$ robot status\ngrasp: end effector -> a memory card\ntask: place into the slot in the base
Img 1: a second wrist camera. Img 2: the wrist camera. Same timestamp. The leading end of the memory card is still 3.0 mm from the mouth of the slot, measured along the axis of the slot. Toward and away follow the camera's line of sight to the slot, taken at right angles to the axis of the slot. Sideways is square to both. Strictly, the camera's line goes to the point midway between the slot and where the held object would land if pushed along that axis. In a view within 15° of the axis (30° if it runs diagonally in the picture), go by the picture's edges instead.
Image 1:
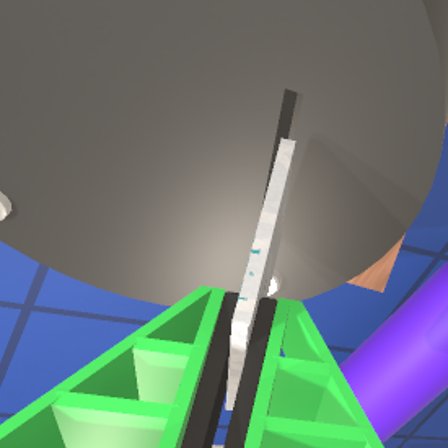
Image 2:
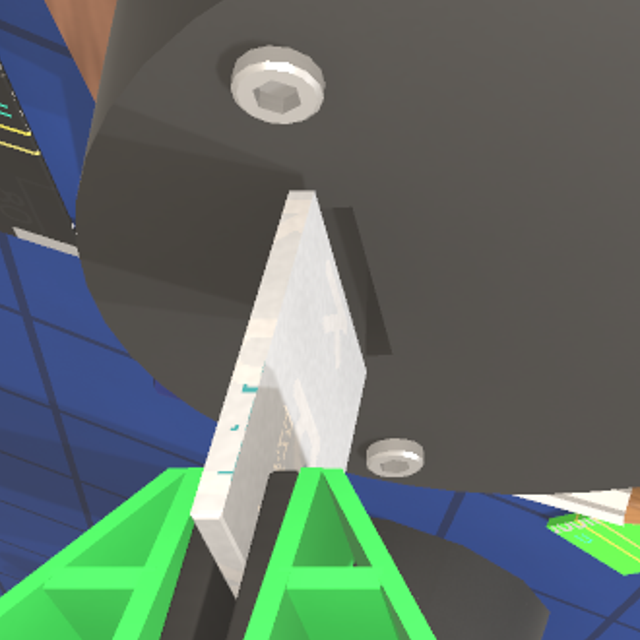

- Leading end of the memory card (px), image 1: [281, 191]
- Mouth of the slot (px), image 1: [281, 155]
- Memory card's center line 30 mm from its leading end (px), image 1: [239, 358]
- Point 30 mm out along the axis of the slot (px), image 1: [214, 289]
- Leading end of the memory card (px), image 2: [331, 287]
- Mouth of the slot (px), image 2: [359, 288]
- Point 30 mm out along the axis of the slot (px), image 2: [349, 587]
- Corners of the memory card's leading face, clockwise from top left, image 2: [289, 188], [314, 188], [366, 370], [345, 370]
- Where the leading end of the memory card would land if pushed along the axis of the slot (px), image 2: [332, 260]
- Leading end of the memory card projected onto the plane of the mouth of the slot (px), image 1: [286, 180]

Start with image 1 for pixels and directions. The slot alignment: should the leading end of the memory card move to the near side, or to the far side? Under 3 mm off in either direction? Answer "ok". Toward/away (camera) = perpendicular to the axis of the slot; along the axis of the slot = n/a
Near side

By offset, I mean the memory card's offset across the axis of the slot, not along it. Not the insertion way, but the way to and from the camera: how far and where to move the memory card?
4.3 mm closer to the camera

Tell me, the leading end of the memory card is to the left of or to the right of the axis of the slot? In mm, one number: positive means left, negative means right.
-2.5

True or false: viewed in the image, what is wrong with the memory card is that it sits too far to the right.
True

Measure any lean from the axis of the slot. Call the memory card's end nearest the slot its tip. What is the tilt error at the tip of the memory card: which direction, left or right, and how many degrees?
Left, 8°

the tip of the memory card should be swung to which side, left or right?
right

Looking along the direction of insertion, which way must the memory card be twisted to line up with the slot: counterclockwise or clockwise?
clockwise

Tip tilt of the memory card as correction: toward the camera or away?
As correction, the tip should be tilted 7° away from the camera.

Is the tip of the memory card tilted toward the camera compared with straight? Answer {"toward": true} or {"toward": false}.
{"toward": true}
